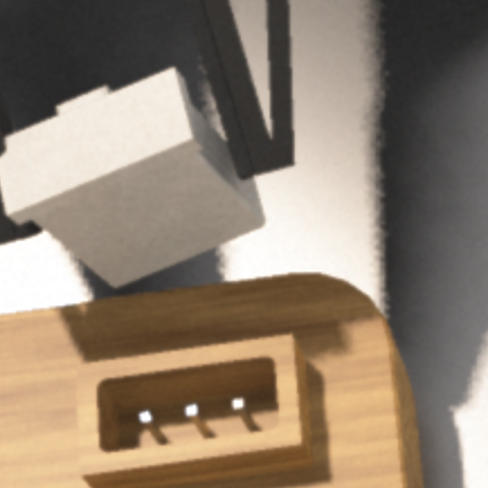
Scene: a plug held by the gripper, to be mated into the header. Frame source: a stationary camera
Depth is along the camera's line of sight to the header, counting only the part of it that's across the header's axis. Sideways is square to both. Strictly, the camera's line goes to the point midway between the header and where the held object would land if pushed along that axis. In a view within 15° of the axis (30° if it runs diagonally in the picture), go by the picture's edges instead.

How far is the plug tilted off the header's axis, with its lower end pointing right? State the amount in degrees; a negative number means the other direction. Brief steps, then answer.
Lower end at (183, 228)
10 mm back along its center line: (133, 181)
If it were straight, that would be at (154, 176)
The difference has a component of 20.6 px left
At about 11.64 px/mm, that's 20.6 / 11.64 = 1.8 mm
Its top leans asin(1.8 / 10) = 10° that way, so its lower end points right
=> 10

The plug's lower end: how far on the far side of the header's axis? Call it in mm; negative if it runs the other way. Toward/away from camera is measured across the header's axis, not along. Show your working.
Lower end at (183, 228), header at (187, 404)
Gap along the axis ≈ 1.8 mm
Pushed straight in, it lands at (187, 236)
Its miss has a component of 145.8 px farther from the camera
Scale that way ≈ 9.86 px/mm
Offset = 145.8 / 9.86 = 14.8 mm
=> 14.8

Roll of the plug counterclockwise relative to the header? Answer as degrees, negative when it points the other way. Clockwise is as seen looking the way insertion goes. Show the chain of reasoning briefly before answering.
Across its lower end, its midline runs from (105, 259) to (260, 196)
Matched to the header, that would run from (103, 246) to (263, 209)
So it's rolled about 10° counterclockwise
=> 10

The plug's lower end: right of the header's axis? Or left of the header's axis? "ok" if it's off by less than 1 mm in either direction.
right

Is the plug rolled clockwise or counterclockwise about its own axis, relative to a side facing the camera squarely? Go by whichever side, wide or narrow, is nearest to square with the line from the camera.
clockwise

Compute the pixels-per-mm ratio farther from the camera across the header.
10.1
